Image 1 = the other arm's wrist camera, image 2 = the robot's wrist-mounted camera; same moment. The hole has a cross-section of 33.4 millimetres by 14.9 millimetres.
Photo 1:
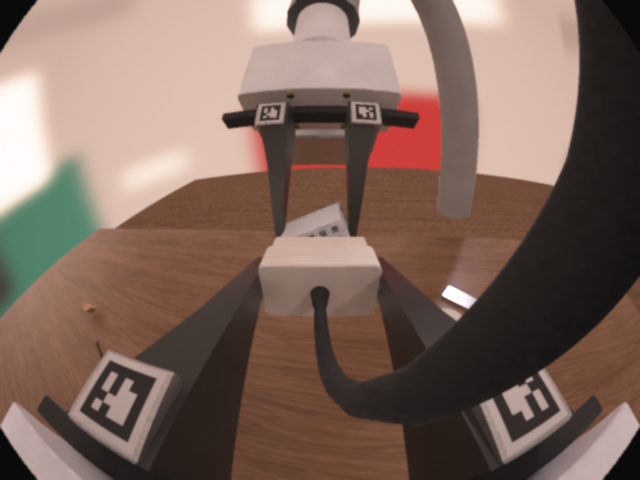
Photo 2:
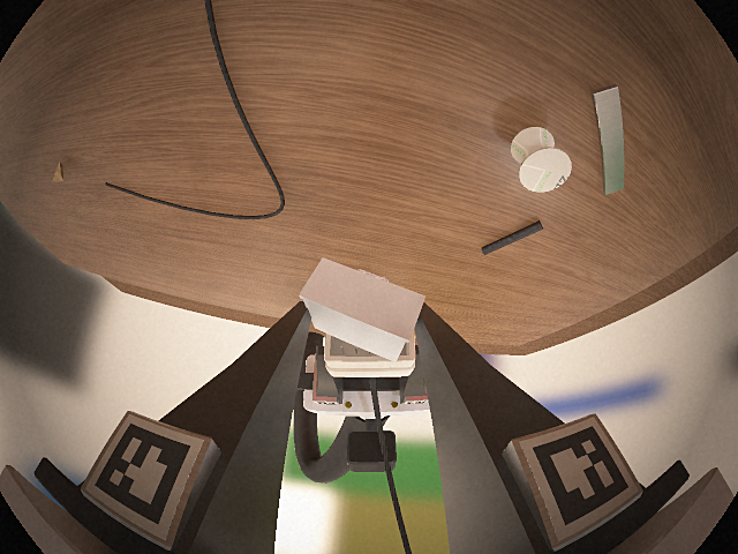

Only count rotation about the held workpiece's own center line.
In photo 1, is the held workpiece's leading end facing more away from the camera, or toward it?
Toward

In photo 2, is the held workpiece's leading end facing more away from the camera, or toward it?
Away

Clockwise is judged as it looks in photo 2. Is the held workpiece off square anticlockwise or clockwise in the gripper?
Clockwise
